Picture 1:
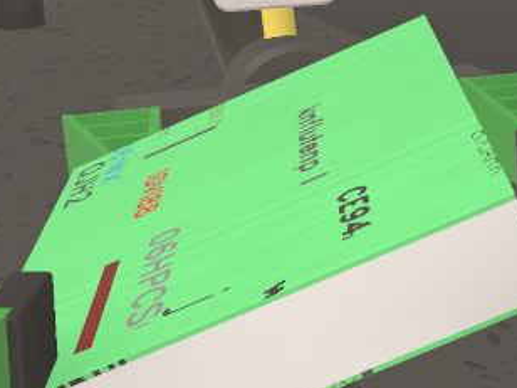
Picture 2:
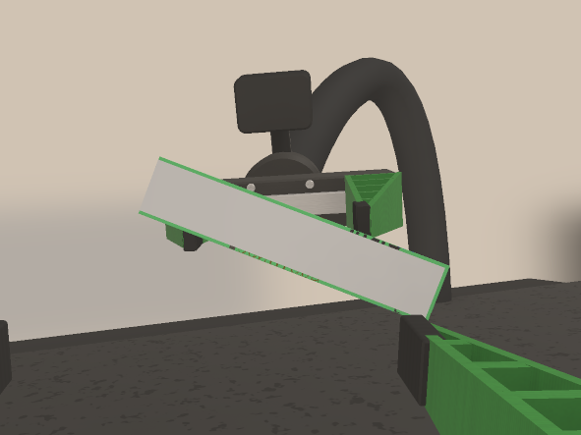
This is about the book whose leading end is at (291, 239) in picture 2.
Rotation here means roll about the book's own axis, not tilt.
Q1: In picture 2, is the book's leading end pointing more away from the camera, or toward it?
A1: Toward
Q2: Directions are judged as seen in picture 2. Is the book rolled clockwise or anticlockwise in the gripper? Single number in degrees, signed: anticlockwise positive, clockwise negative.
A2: -24
